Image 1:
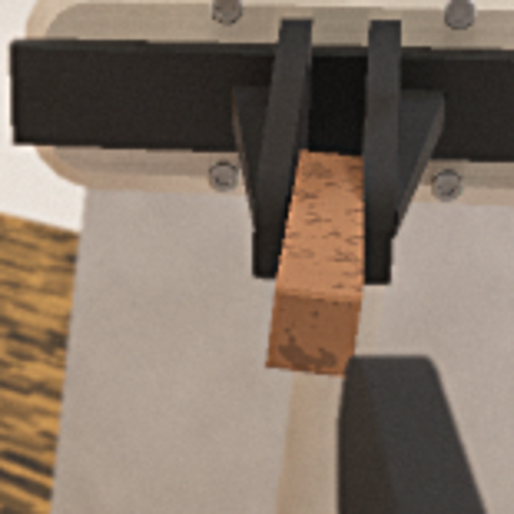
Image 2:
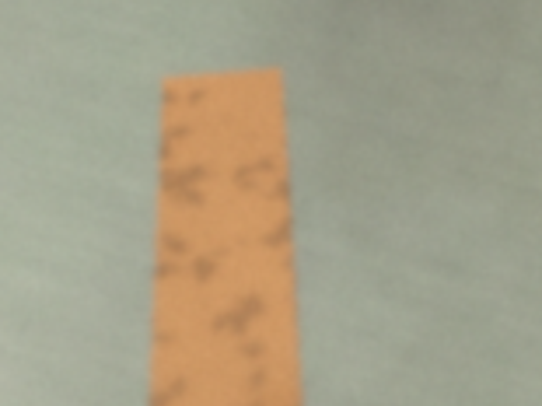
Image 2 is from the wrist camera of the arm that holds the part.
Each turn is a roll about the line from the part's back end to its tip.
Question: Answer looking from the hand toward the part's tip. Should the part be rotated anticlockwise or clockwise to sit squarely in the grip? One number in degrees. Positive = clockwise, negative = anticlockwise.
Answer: +5
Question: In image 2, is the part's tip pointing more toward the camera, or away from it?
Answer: Away
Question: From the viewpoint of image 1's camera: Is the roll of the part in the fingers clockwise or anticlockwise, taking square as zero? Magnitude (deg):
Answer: Clockwise, 5°
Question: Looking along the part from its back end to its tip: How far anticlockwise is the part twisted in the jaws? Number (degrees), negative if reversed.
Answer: +5
